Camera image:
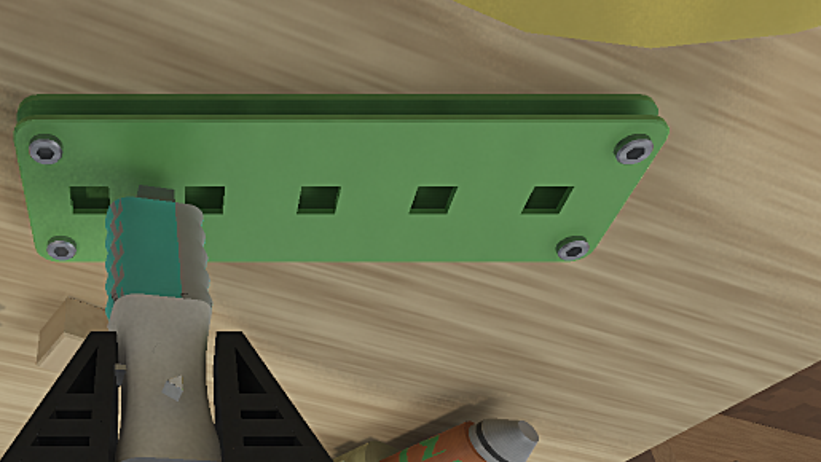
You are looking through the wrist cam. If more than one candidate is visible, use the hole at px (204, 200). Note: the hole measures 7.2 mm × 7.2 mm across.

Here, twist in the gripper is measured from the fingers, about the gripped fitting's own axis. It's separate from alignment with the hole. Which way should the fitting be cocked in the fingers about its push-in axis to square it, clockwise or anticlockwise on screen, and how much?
anticlockwise, 13.1°

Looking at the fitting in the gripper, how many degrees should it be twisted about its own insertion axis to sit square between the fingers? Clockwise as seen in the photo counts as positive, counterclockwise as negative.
-13.1°

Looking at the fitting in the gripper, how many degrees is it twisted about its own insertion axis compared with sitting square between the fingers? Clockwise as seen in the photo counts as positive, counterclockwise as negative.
13.1°

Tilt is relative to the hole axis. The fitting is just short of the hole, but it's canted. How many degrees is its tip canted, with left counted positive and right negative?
+2.9°

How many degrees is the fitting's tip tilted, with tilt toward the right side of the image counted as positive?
-2.9°

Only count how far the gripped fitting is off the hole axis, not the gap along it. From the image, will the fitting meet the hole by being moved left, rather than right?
No

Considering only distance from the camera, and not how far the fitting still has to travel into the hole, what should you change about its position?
Move it farther from the camera

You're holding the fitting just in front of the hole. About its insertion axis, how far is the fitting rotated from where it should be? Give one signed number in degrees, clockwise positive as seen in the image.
+13.0°
